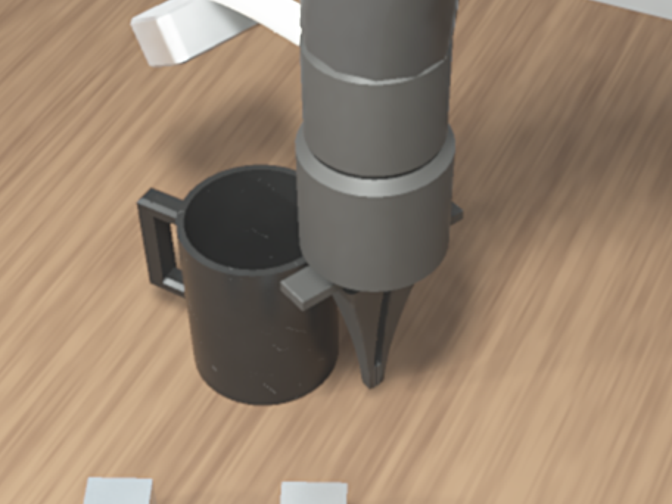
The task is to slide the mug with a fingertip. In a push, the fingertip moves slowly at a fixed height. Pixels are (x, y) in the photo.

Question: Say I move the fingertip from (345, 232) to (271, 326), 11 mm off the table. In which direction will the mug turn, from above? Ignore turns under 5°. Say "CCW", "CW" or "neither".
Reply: CW
